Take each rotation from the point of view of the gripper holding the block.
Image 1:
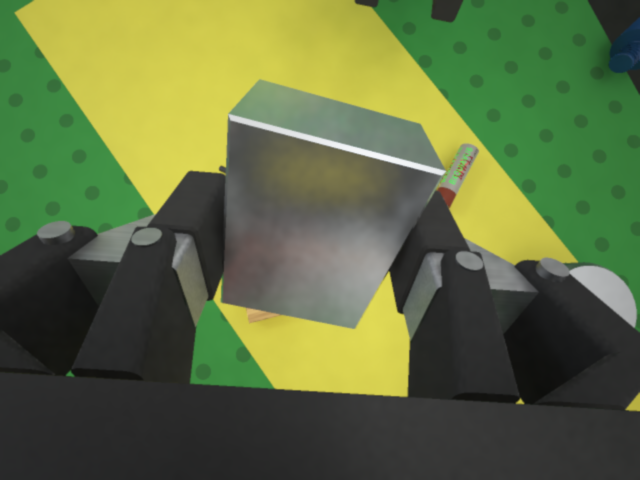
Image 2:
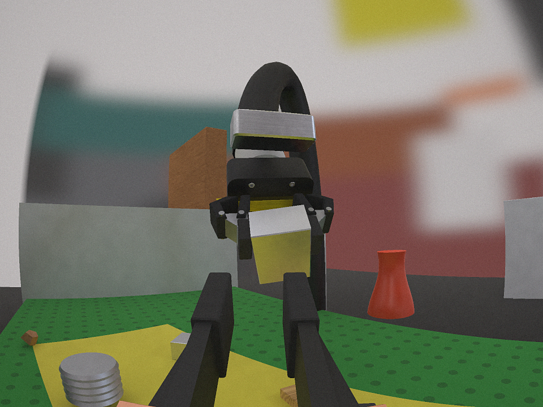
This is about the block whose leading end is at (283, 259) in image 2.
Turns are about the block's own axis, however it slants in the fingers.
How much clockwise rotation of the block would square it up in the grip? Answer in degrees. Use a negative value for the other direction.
-9.2
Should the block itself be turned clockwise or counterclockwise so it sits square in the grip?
Counterclockwise
